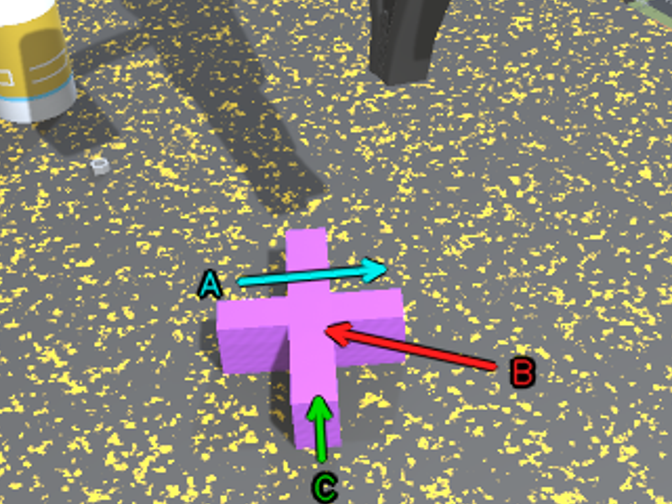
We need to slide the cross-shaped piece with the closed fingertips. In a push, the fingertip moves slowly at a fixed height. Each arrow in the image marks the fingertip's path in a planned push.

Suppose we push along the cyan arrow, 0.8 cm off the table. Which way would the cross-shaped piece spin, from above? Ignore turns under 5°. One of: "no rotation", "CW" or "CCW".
CW
